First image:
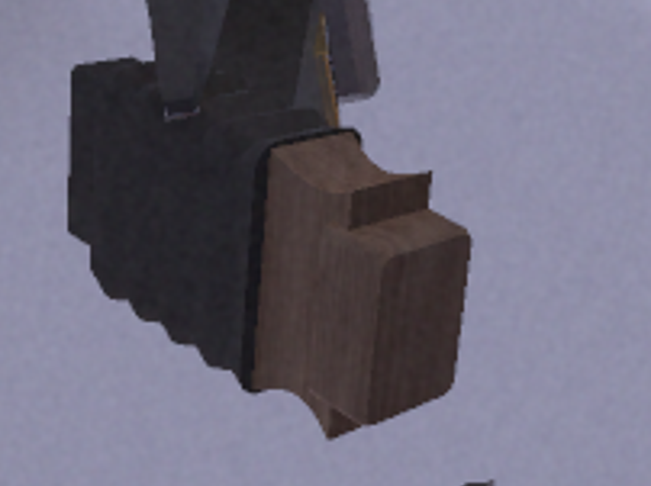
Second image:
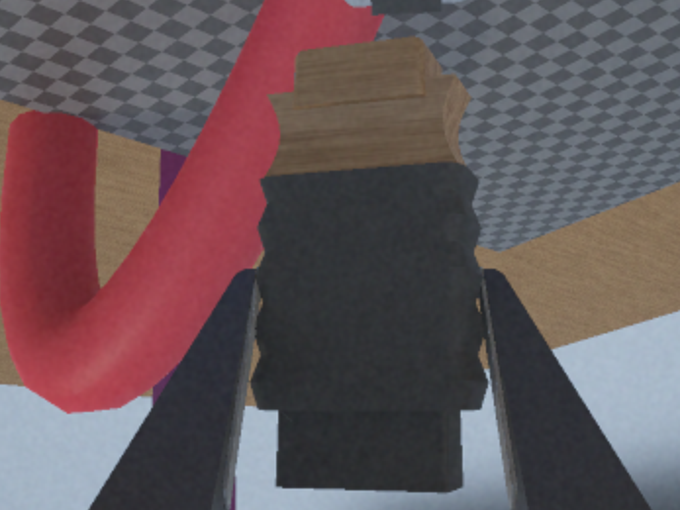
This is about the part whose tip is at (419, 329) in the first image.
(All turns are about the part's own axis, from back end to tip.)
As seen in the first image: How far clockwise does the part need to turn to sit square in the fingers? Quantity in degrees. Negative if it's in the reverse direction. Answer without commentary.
-18
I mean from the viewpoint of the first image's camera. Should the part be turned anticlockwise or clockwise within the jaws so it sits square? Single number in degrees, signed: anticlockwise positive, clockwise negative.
+18
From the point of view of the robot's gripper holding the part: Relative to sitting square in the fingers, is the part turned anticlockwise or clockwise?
anticlockwise
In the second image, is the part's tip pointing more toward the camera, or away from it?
away
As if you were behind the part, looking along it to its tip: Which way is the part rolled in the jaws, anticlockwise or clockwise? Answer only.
anticlockwise
